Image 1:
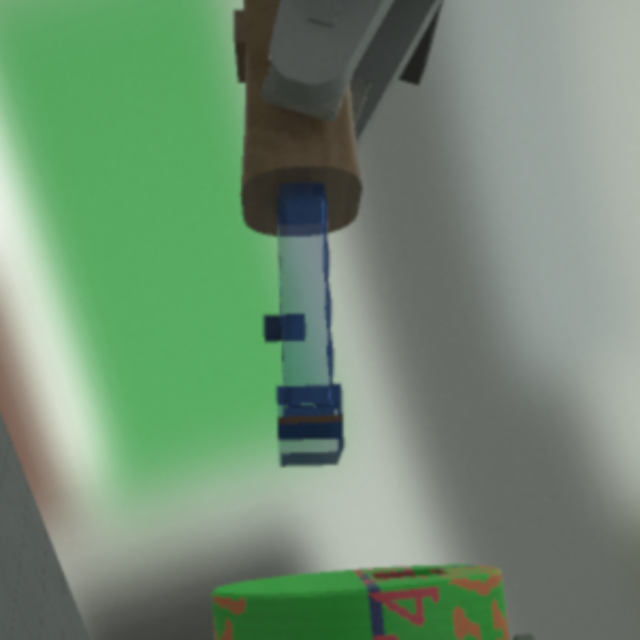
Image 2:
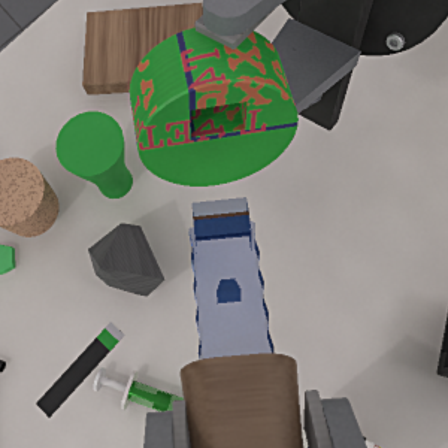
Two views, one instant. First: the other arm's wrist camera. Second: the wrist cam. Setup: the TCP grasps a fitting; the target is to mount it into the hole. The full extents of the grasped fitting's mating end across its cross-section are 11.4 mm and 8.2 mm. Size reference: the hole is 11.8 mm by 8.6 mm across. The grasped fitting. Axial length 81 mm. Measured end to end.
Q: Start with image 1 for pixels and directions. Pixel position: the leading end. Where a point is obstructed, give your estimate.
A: (310, 459)

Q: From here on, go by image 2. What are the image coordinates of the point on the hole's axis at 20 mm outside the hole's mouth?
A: (237, 198)

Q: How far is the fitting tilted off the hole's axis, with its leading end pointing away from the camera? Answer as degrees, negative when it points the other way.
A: 4

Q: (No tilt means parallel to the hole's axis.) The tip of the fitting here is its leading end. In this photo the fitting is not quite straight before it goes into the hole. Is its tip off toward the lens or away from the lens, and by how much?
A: Away from the lens, 4°

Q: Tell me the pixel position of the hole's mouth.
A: (218, 119)

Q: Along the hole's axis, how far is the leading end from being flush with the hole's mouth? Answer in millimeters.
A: 15 mm

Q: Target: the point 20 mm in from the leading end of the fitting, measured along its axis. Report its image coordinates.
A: (229, 294)

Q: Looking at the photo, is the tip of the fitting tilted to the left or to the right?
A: To the right.

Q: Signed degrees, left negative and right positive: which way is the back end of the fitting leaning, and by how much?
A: -5°

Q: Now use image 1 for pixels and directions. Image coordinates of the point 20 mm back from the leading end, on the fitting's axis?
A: (304, 313)

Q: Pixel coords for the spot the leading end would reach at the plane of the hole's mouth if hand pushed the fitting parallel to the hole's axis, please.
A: (321, 579)

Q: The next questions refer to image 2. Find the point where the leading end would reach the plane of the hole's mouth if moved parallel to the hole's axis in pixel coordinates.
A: (207, 153)

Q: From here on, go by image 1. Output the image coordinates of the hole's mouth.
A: (407, 573)

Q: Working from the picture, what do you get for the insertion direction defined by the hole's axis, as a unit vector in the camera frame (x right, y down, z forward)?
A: [0.08, 0.99, -0.10]

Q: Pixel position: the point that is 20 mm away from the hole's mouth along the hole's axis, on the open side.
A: (391, 414)

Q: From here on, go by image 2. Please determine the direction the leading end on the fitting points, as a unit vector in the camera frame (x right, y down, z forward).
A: [-0.04, -0.85, 0.52]

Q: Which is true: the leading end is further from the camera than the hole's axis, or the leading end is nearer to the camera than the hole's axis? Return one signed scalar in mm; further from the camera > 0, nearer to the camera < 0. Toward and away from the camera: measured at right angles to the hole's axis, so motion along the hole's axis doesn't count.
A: 10

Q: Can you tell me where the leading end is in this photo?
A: (219, 210)

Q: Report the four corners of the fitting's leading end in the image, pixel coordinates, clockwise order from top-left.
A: (193, 202), (245, 197), (245, 218), (195, 223)
